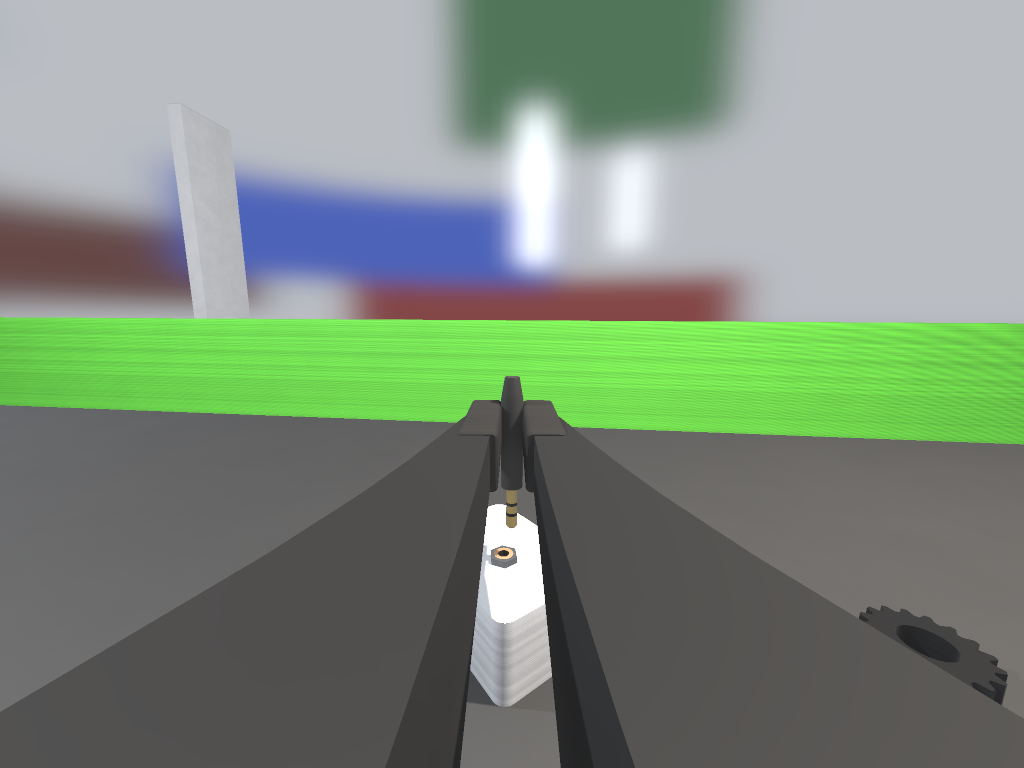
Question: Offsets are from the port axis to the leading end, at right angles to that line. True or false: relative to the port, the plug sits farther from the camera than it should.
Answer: False

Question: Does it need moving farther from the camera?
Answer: Yes.

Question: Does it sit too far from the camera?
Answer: No.

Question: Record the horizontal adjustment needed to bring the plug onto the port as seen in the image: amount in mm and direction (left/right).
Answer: 2.6 mm left

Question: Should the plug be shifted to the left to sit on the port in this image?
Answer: Yes

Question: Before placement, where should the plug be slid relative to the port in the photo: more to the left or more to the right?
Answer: It should be slid more to the left.
